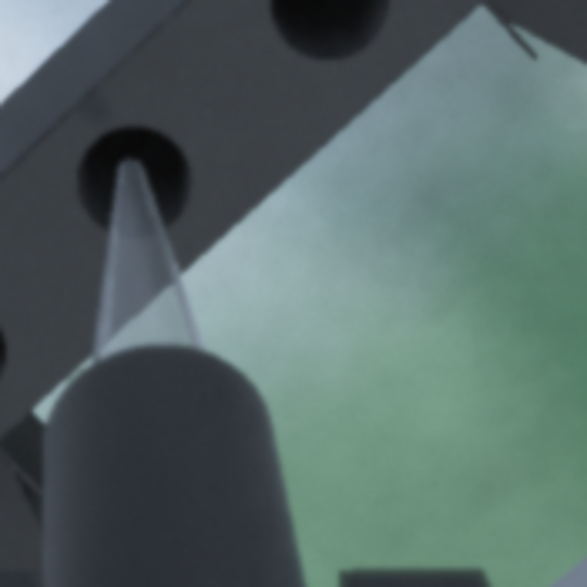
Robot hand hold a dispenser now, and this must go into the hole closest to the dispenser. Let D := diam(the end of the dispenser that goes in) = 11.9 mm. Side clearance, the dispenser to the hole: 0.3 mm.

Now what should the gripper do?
Tilt the dispenser's tail end 3° to the left and 9° toward the top of the picture, pivoting on its tip. Move the dispenser 3.1 mm toward the bottom of the picture. Then push it straight in.
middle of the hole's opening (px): (134, 182)
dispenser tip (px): (130, 170)
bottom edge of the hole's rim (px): (134, 237)
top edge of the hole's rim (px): (133, 125)
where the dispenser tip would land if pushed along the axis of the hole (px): (132, 153)
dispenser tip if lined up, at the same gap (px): (133, 199)
